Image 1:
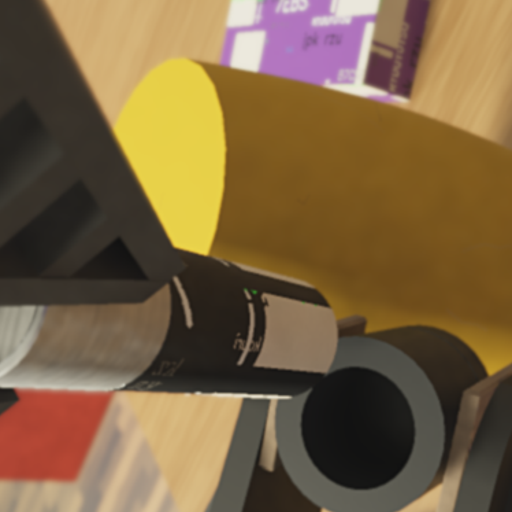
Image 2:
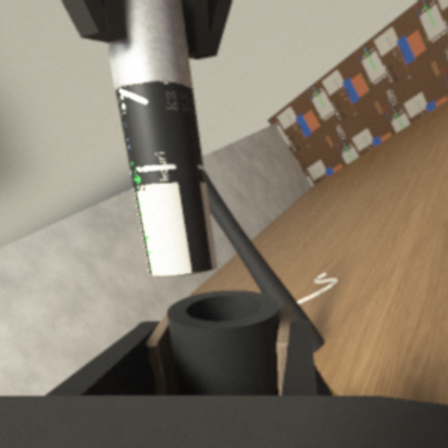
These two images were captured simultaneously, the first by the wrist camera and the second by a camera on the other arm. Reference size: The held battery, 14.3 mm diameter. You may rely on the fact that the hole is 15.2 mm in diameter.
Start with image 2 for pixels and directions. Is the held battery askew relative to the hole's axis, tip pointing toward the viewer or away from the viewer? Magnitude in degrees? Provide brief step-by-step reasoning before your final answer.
If it were straight, the held battery would be seen about 75° from end-on
It's seen about 83° from end-on
Its rear end leans 83 - 75 = 8° away from the viewer, so its tip points toward the viewer
So: Toward, 8 degrees
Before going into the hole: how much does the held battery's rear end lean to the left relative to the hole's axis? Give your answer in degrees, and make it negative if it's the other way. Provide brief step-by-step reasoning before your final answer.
Tip at (184, 271)
30 mm back along its center line: (159, 115)
If it were straight, that would be at (163, 113)
The difference has a component of 5.2 px to the left
At about 5.47 px/mm, that's 5.2 / 5.47 = 1.0 mm
Its rear end leans asin(1.0 / 30) = 2° that way, so its tip points to the right
So: +2
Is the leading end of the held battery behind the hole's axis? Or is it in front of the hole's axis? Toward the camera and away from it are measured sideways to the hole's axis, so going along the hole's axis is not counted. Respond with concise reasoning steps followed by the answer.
Image 2: tip at (184, 271), hole at (224, 307)
Image 1: tip at (284, 338), hole at (356, 428)
Let g be the gap along the axis, d the offset away from image 2's camera, and s the offset to the right in image 2
s ≈ -7.3 mm
In image 2 it looks 8.3 mm out along the axis: 0.94 g + 0.34 d + 0.01 s = 8.3
In image 1 it looks -13.1 mm across the axis (down is positive): -0.92 d + 0.4 s = -13.1
Solving: g = 4.9 mm, d = 11.1 mm
So: Behind
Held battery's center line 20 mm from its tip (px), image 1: (191, 323)
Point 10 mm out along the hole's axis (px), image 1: (322, 442)
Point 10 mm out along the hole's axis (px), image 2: (219, 258)
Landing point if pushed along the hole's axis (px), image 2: (187, 293)
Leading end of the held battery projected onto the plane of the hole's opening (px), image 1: (302, 335)
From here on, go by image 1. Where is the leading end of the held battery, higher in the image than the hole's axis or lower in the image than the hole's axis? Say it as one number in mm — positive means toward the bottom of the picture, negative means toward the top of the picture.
-12.8
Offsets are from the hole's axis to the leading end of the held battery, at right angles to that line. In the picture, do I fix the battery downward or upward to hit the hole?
Fix it downward in the picture.
